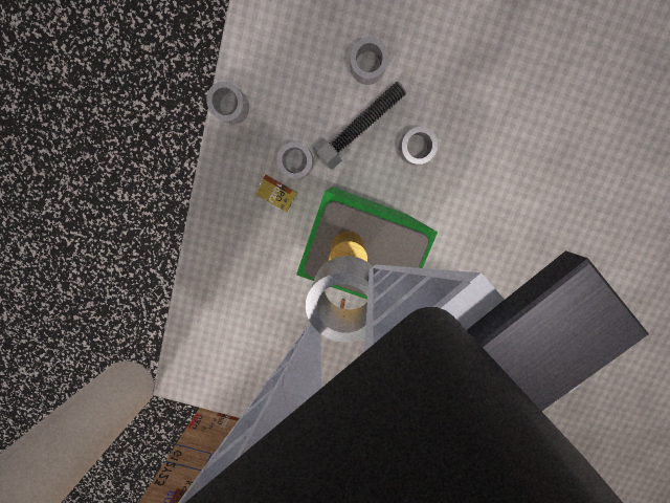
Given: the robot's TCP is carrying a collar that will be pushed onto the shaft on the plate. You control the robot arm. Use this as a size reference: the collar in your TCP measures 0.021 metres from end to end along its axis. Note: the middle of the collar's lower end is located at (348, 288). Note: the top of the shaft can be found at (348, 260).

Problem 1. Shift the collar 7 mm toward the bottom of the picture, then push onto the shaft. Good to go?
Not yet. That move goes the wrong way. Swing the collar's rear end 5° right and 7° toward the top of the picture, pivoting on its leading end. Shift the collar 7 mm toward the top of the picture. Then push it straight on.

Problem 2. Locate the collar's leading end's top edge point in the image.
(347, 255)

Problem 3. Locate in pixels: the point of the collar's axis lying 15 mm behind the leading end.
(345, 302)

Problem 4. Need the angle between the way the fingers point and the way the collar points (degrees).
9

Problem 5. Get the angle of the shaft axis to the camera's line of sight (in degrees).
14

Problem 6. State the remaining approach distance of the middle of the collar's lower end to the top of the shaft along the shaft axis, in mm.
Unclear from nearly end-on: about 17 to 38 mm. A side view would settle it.

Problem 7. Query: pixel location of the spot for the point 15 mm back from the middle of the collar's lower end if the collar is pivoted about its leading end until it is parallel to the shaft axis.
(348, 298)

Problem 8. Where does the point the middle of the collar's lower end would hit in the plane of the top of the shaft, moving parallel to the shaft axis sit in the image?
(347, 271)
